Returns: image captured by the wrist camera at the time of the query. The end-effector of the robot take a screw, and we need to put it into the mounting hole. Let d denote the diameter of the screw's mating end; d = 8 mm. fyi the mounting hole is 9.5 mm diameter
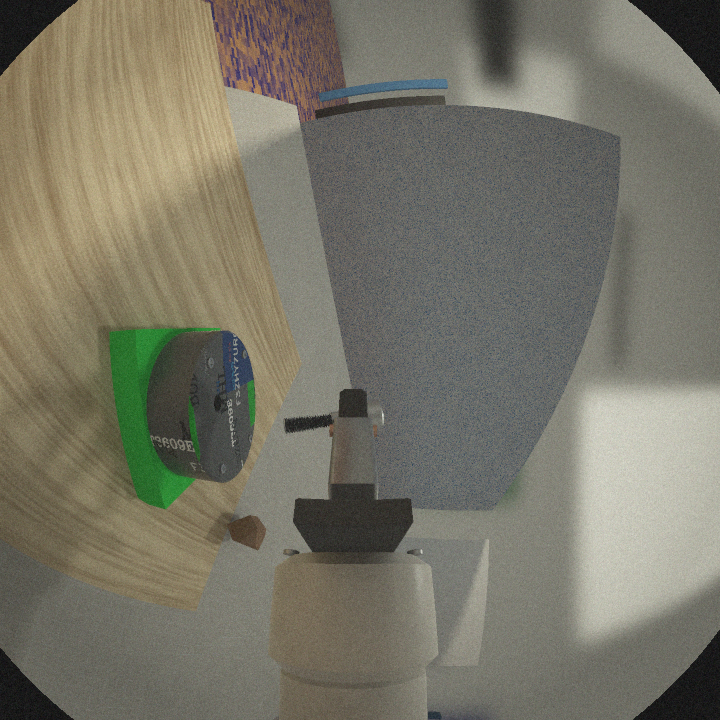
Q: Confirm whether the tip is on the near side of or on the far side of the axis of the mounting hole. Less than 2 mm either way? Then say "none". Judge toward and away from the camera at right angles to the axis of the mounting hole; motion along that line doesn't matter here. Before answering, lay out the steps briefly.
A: Tip at (284, 426), mounting hole at (218, 403)
Gap along the axis ≈ 39.4 mm
Pushed straight in, it lands at (212, 421)
Its miss has a component of 6.1 px to the near side
Scale that way ≈ 0.86 px/mm
Offset = 6.1 / 0.86 = 7.1 mm
Final answer: near side

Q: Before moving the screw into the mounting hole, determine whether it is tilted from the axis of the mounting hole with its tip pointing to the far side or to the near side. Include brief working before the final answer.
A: If it were straight, the screw would be seen about 76° from end-on
It's seen about 82° from end-on
Its rear end leans 82 - 76 = 6° to the far side, so its tip points to the near side
Final answer: near side

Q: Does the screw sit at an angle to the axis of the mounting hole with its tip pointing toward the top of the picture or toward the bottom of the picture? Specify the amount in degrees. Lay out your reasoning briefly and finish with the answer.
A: Tip at (284, 426)
30 mm back along its center line: (346, 418)
If it were straight, that would be at (347, 427)
The difference has a component of 9.2 px toward the top of the picture
At about 2.1 px/mm, that's 9.2 / 2.1 = 4.4 mm
Its rear end leans asin(4.4 / 30) = 8° that way, so its tip points toward the bottom of the picture
Final answer: down, 8°
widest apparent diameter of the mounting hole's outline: 18 px
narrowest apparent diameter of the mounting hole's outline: 8 px
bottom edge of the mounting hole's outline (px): (218, 412)
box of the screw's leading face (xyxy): [283, 418, 286, 433]
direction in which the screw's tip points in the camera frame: [-0.98, 0.12, -0.13]
